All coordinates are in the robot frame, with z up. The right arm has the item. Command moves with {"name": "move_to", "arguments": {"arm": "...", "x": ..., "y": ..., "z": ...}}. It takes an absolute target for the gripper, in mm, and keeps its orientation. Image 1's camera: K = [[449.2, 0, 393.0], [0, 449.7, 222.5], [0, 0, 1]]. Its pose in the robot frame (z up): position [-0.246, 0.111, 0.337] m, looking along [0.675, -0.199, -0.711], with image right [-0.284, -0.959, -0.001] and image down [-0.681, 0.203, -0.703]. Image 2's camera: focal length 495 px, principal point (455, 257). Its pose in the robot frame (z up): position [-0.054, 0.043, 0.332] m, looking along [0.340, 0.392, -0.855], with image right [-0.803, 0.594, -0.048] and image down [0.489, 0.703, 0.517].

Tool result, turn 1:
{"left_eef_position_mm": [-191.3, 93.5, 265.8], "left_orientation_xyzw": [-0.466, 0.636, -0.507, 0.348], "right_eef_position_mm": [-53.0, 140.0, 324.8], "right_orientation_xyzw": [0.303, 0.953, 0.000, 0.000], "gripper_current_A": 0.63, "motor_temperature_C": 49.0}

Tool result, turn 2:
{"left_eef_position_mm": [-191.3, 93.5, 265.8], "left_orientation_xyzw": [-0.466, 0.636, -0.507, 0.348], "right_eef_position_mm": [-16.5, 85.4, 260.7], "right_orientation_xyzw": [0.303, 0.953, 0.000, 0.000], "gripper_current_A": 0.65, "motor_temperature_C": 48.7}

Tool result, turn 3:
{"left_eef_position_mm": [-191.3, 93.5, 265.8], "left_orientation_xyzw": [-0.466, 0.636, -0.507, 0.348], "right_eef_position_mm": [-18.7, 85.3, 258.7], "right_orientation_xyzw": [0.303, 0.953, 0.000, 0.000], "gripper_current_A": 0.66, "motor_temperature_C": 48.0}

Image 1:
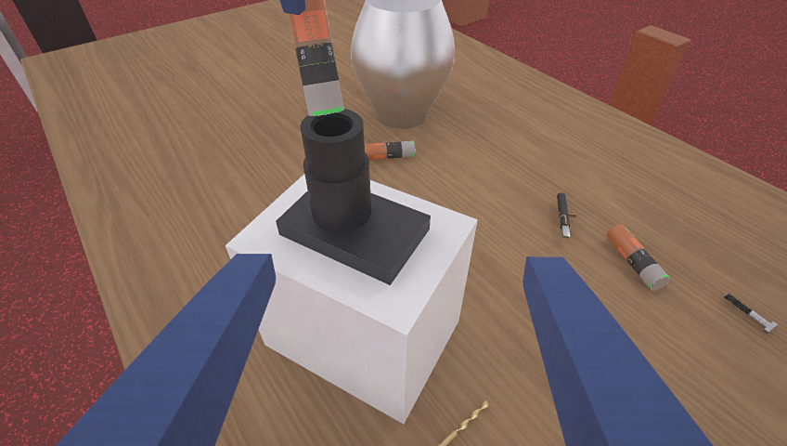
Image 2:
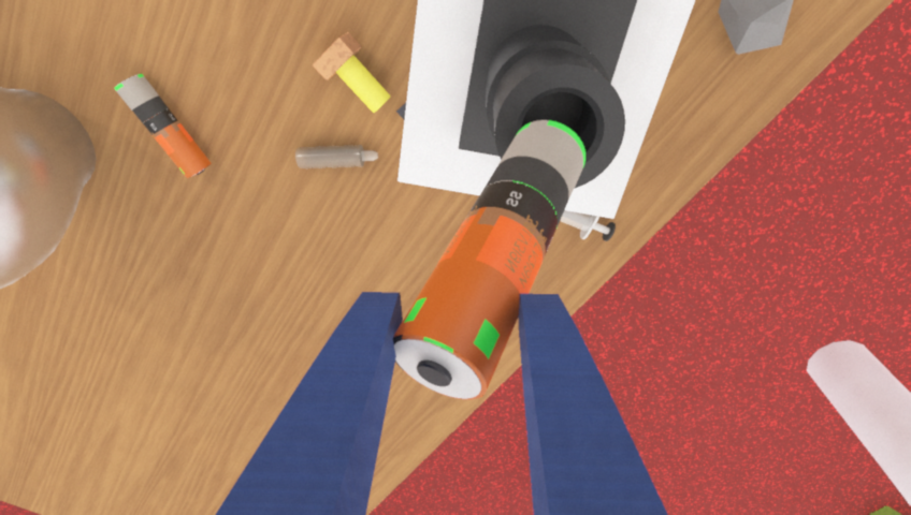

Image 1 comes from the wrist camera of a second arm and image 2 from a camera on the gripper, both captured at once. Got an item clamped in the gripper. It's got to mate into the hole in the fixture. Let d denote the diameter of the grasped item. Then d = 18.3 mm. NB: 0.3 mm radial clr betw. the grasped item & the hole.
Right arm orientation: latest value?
[0.303, 0.953, 0.000, 0.000]
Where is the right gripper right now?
[-18.7, 85.3, 258.7]
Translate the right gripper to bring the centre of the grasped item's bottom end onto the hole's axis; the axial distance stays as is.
{"name": "move_to", "arguments": {"arm": "right", "x": -23.1, "y": 83.9, "z": 258.7}}
